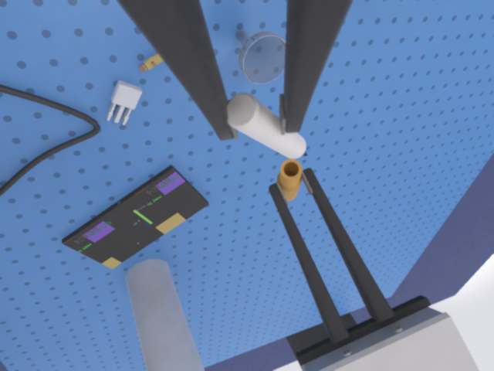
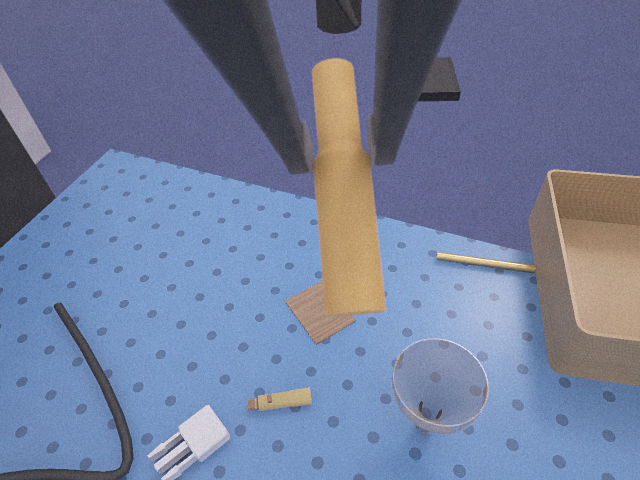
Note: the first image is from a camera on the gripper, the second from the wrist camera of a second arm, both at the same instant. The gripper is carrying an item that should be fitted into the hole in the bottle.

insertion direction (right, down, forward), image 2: [0.08, 0.97, -0.22]
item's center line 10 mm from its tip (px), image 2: (344,5)

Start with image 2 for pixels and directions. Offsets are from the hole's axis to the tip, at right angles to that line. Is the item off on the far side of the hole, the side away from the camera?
Yes
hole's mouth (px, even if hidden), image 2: (332,70)
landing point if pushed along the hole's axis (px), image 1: (304,161)
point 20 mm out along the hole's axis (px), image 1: (292,161)
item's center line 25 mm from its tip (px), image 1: (295,147)

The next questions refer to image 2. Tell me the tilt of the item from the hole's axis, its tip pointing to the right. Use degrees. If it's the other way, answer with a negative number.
+18.8

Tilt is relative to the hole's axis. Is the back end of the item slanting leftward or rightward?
It slants leftward.
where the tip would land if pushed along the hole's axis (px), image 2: (361,69)
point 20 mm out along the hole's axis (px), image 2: (327,17)
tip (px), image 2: (356,27)
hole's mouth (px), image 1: (291,169)
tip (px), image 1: (306,154)
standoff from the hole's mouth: 16 mm

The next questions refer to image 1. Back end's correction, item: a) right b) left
a

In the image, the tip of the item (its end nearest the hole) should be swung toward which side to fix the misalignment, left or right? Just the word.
left

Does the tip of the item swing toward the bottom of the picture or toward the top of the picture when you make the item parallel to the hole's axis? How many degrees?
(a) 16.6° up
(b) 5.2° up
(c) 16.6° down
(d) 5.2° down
d

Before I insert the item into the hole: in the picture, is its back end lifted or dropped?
Dropped
